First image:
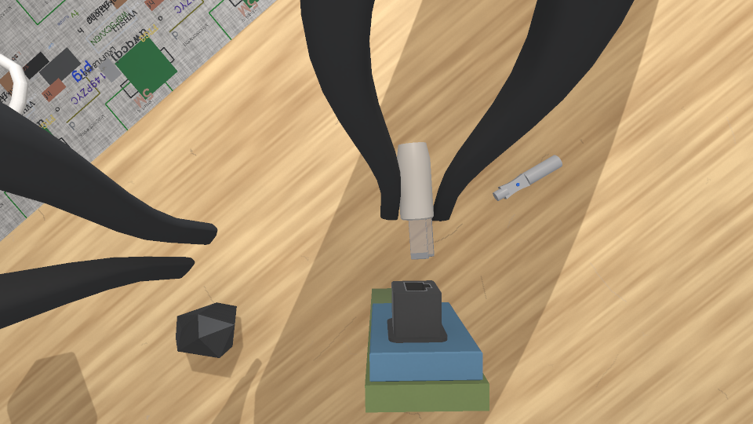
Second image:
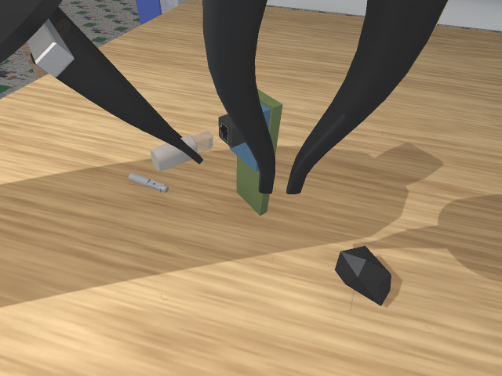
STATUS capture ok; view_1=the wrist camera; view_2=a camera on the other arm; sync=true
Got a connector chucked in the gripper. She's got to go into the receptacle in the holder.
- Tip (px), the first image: x=419, y=255
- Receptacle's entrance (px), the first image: x=414, y=286
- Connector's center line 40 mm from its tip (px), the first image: x=412, y=152
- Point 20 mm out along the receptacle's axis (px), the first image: x=414, y=234
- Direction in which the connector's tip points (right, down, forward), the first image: [0.08, 0.99, 0.09]
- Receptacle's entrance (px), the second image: x=224, y=132
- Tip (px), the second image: x=210, y=139
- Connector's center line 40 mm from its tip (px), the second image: x=159, y=159
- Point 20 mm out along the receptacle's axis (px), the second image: x=200, y=141
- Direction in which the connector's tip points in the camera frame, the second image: [0.75, -0.41, 0.52]
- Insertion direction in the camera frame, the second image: [0.79, -0.41, 0.45]
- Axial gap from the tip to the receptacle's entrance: 11.1 mm
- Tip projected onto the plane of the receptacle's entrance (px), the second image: x=223, y=134
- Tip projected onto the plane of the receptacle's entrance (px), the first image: x=419, y=284
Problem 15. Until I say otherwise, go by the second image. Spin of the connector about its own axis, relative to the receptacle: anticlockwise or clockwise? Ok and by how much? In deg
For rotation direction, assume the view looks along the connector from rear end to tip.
Clockwise, 5.3°
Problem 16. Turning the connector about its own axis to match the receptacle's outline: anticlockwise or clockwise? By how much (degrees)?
Anticlockwise, 5.3°
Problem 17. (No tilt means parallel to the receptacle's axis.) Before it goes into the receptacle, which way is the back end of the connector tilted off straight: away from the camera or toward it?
The back end is tilted 4.3° toward the camera.
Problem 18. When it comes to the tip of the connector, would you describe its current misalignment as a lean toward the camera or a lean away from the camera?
Away
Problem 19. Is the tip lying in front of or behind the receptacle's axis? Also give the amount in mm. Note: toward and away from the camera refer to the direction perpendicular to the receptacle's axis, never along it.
Behind, 3.7 mm
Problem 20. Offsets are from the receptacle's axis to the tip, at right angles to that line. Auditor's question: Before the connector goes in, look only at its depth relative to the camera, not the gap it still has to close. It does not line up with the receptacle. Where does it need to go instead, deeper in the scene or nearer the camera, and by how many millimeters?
Nearer the camera, 3.7 mm
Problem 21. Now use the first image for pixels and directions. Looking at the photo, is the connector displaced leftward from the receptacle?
No
